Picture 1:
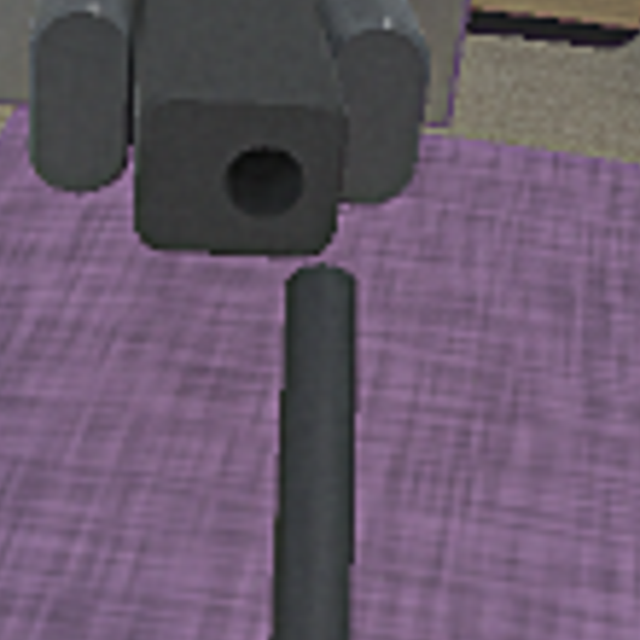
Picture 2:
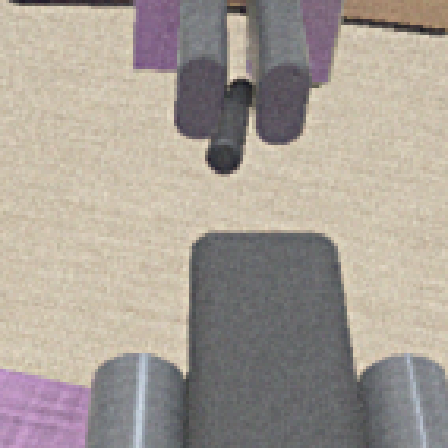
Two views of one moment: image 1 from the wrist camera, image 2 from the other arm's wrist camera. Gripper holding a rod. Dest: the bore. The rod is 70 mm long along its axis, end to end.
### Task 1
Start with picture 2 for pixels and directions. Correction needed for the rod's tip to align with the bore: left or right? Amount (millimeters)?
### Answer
3 mm right

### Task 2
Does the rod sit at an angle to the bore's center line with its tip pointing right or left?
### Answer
left

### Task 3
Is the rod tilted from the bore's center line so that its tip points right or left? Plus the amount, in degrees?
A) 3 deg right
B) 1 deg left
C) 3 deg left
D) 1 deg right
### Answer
C

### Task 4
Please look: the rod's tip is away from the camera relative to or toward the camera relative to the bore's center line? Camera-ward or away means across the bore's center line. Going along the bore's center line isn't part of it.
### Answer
toward

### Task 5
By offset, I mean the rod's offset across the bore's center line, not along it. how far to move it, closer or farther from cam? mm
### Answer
farther, 3 mm

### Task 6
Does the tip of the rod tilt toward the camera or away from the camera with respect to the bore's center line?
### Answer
toward
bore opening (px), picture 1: (264, 182)
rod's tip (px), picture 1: (321, 281)
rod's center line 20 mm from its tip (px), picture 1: (315, 489)
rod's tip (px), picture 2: (224, 158)
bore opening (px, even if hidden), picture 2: (246, 280)
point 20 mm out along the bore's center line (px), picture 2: (242, 192)
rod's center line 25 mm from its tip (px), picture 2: (231, 127)
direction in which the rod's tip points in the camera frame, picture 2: [-0.07, 0.51, -0.86]
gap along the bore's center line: 25 mm
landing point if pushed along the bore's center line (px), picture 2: (225, 262)
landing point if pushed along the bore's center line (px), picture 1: (297, 154)

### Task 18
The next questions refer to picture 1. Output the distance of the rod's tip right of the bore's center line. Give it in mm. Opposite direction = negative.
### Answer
3

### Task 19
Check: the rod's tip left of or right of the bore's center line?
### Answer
right
